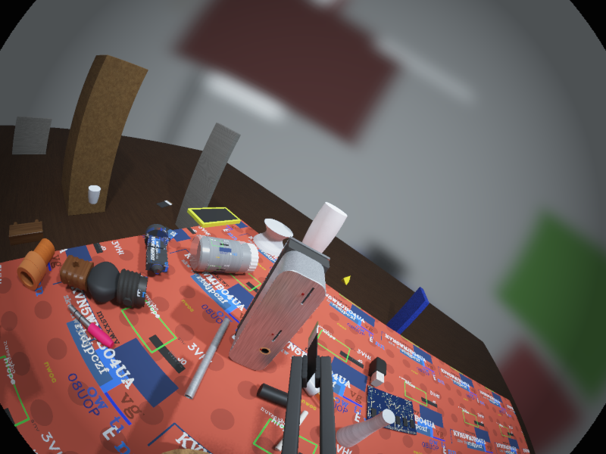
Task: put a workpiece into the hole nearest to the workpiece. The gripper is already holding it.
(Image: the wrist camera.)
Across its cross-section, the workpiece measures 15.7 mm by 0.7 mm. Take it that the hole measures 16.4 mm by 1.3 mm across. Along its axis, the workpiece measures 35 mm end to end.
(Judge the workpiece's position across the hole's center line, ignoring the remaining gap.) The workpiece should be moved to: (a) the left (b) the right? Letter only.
a
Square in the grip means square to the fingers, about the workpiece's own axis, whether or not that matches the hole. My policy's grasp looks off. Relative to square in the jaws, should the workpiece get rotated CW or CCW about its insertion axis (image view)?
CCW
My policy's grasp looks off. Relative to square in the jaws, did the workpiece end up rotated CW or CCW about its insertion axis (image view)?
CW
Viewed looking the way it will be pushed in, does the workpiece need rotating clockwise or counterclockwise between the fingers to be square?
counterclockwise
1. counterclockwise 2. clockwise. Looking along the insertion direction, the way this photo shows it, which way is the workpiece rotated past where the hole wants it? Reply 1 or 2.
1
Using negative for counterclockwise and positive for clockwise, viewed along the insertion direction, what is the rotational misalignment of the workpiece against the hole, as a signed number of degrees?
-11.5°
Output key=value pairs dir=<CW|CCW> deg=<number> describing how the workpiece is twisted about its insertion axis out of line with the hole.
dir=CCW deg=11.5
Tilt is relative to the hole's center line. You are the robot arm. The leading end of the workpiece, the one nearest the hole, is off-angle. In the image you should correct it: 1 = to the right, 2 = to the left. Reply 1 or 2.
2
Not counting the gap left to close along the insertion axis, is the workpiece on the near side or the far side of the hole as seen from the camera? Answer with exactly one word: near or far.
far
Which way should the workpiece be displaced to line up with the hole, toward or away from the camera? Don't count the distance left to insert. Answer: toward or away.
toward
